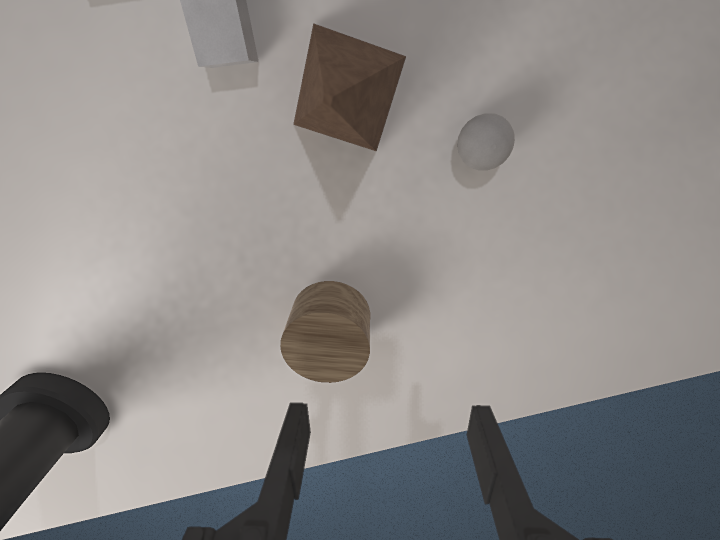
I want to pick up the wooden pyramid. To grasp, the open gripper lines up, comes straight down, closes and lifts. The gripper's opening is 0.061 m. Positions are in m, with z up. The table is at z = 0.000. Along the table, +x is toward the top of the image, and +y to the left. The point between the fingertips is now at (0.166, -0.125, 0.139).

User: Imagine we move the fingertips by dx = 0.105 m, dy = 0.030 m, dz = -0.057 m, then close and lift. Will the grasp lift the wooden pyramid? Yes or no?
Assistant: Yes
